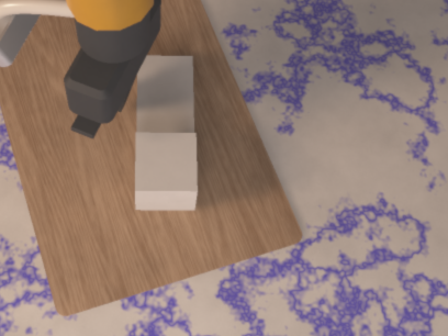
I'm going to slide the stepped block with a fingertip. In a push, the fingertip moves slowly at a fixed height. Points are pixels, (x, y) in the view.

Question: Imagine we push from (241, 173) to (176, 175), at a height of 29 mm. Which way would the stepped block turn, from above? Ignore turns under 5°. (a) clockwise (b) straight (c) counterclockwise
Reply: a
